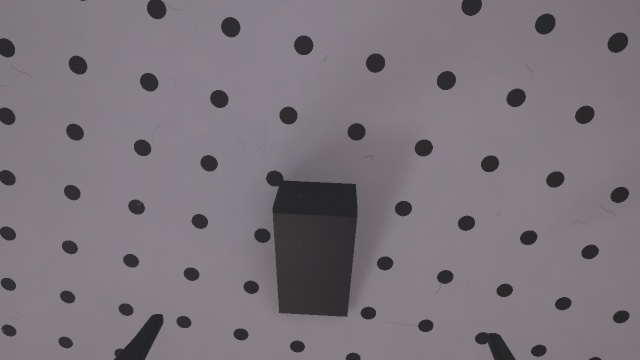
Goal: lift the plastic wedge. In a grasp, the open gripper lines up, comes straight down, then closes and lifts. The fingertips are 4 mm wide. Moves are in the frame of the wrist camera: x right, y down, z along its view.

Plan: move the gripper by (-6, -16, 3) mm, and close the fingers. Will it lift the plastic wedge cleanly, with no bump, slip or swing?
No
